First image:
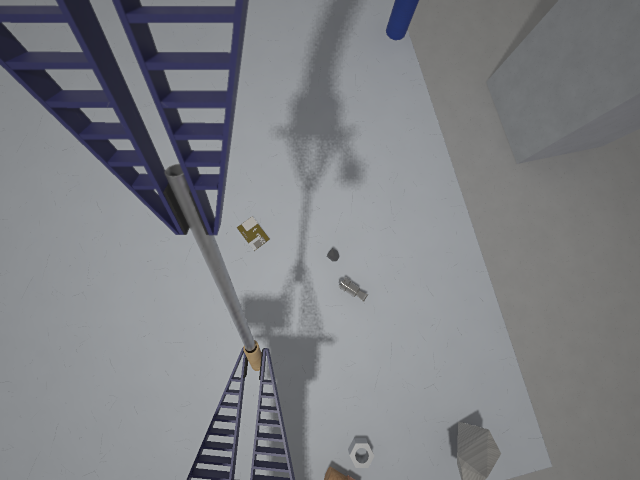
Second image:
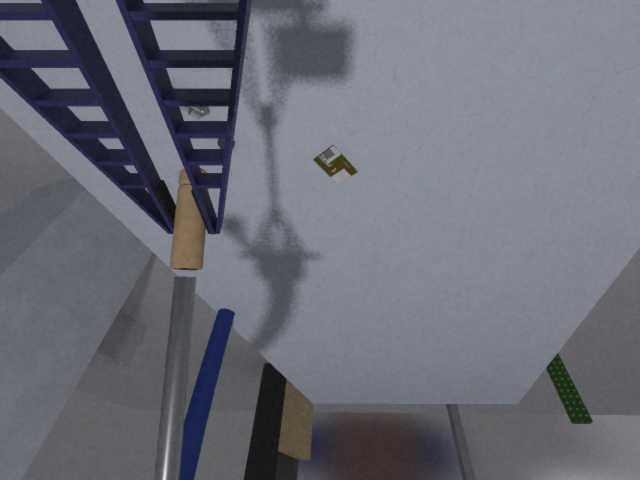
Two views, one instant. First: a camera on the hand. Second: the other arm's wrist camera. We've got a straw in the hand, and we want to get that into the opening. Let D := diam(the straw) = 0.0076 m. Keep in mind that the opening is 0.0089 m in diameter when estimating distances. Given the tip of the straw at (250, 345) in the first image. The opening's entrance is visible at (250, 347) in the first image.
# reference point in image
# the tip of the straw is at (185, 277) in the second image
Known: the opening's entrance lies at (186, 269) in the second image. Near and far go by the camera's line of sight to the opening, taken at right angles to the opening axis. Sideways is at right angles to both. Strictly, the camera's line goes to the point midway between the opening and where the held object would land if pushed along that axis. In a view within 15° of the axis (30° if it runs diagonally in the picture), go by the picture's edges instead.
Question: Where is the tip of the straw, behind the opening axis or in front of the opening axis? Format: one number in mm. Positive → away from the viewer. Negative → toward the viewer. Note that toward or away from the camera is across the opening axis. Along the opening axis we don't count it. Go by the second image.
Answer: 0

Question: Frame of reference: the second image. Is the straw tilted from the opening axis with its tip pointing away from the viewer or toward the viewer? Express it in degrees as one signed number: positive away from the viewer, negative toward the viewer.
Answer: 0
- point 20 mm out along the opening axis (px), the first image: (246, 336)
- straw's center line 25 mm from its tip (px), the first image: (244, 331)
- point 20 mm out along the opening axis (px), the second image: (181, 325)
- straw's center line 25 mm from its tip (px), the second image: (178, 349)
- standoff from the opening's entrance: 3 mm
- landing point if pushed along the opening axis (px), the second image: (186, 269)
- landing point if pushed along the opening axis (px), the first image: (250, 347)
